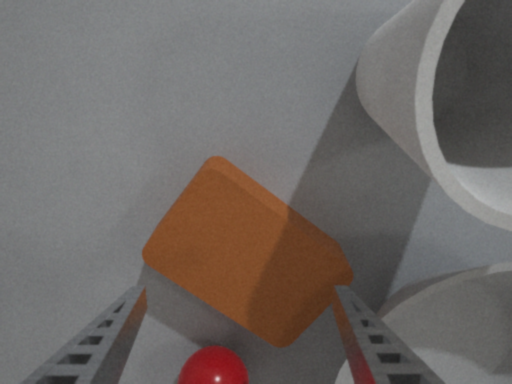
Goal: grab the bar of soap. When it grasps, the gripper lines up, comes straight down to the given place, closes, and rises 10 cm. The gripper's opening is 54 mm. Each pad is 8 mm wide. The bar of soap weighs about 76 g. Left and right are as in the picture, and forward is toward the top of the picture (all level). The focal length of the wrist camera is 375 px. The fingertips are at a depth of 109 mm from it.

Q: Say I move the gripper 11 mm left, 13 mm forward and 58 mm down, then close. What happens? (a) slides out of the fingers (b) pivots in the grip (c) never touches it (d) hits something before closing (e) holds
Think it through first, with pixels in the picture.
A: Open fingertips: (154, 191) and (281, 191)
Their height above the table: 12 mm
Way in: clear.
The fingers overlap it by 12 mm from their tips.
They meet a corner or a slope.
That's too steep for friction to hold.
Answer: a
